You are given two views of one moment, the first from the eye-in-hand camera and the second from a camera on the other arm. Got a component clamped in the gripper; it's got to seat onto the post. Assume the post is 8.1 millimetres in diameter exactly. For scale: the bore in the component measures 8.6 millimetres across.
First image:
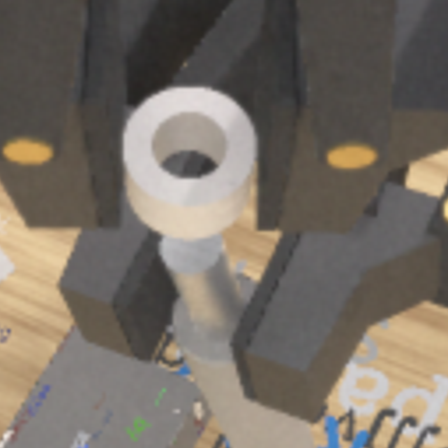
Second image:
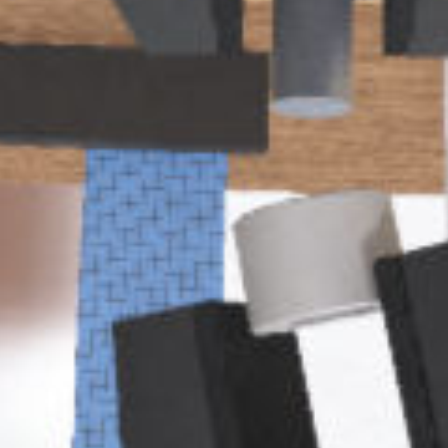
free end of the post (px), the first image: (191, 245)
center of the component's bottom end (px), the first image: (188, 182)
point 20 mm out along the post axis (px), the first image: (160, 170)
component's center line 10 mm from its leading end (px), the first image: (189, 146)
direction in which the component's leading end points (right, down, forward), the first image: [-0.01, 0.42, 0.91]
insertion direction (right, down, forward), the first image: [0.18, 0.49, 0.85]
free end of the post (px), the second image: (311, 107)
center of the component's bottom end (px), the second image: (311, 208)
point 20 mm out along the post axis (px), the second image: (307, 309)
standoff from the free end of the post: 10.9 mm
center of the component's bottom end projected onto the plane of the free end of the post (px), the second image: (313, 97)
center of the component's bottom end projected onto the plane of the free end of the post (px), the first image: (204, 222)
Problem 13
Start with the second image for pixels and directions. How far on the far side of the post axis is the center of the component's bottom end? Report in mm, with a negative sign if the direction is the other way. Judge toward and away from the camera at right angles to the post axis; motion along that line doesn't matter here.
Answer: -3.7
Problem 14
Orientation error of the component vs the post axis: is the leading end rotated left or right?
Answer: left
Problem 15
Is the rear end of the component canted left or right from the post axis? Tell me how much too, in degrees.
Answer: right, 11.9°
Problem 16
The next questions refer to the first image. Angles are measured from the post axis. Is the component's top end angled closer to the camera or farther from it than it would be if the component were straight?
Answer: It's angled closer to the camera.
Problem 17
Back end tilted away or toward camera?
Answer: toward
